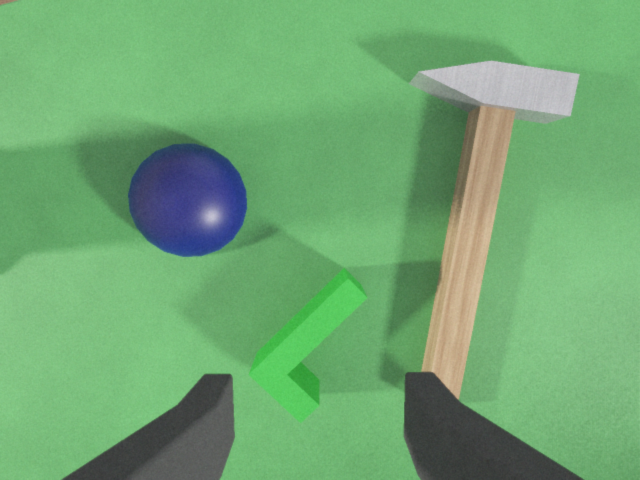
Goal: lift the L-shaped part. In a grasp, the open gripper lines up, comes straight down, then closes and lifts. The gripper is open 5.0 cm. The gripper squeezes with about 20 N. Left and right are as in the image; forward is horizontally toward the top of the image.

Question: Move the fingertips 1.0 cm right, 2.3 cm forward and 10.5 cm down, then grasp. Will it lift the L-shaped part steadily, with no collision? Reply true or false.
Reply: false
